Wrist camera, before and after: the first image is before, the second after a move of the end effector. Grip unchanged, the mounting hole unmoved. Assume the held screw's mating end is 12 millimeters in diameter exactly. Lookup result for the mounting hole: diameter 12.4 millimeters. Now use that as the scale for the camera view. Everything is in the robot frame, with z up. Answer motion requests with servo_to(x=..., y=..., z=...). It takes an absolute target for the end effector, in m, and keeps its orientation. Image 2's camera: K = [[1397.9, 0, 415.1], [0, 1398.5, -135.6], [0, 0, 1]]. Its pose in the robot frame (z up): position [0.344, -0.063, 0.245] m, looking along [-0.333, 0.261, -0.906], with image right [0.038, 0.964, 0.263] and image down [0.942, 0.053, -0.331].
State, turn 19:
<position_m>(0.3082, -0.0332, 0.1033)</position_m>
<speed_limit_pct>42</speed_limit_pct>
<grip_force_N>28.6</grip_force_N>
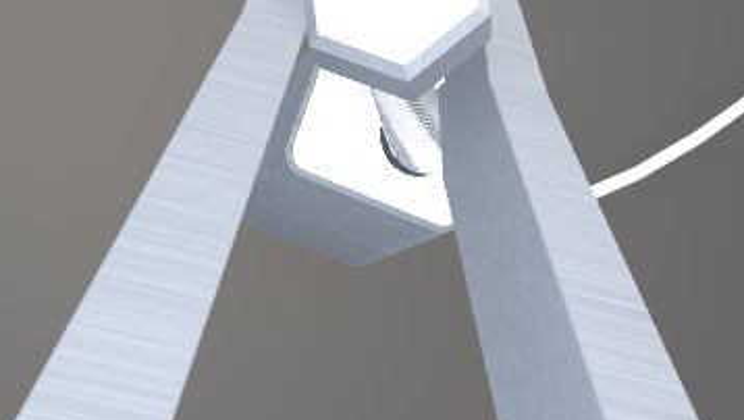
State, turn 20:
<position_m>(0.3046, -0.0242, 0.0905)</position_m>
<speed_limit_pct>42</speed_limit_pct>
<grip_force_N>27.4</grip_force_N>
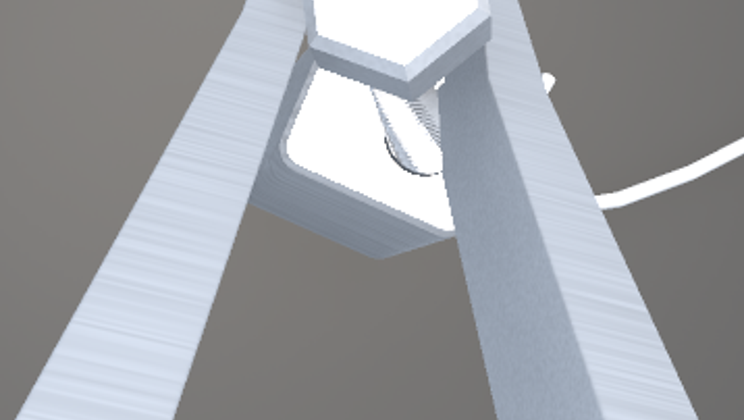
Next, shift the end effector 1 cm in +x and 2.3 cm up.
servo_to(x=0.3146, y=-0.0242, z=0.1135)
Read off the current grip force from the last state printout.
27.4 N
